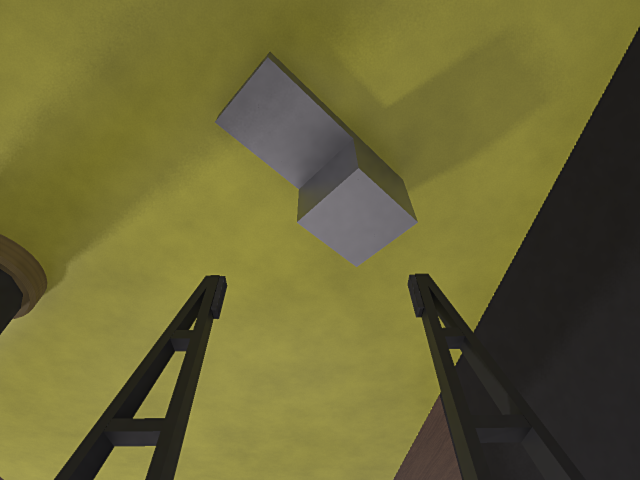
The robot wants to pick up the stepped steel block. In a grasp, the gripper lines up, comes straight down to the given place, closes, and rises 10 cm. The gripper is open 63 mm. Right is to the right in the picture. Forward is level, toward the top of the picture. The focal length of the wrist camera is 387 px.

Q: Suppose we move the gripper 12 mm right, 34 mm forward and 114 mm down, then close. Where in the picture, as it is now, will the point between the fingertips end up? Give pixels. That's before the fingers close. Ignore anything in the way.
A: [339, 78]

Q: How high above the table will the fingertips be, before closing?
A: 24 mm

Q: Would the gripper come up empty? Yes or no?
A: Yes

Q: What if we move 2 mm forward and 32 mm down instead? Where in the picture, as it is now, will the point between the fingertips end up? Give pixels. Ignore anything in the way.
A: [317, 219]

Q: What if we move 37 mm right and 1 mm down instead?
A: [423, 276]

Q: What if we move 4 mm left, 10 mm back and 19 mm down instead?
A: [307, 264]

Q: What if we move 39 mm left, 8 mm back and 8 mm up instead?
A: [202, 313]

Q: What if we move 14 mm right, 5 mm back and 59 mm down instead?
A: [345, 199]

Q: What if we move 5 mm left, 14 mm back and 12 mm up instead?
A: [304, 334]

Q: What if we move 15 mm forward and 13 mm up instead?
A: [317, 274]

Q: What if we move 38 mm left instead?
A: [208, 280]
